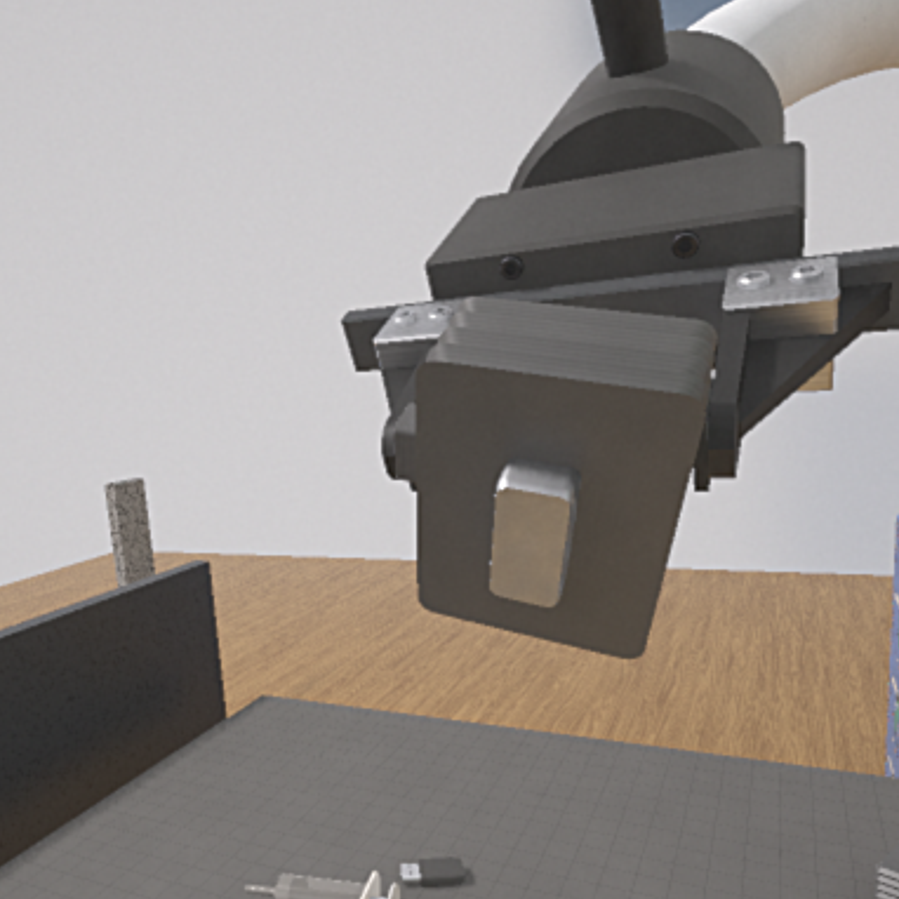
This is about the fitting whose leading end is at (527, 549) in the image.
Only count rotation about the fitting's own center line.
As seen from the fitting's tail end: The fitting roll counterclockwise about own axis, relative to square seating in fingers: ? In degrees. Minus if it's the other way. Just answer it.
13
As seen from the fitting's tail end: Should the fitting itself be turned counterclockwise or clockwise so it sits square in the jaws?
Clockwise
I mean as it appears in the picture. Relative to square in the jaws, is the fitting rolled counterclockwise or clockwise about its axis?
Clockwise
